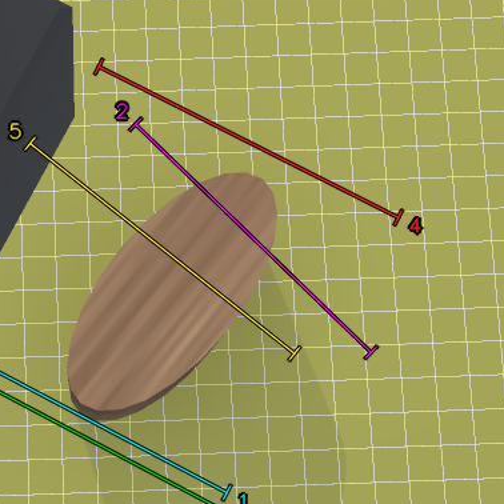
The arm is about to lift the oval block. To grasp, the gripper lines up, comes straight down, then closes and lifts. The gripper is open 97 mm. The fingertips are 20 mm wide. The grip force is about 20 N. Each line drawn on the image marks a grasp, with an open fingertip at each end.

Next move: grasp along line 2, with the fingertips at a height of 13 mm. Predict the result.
It's held firmly, and lifts cleanly.
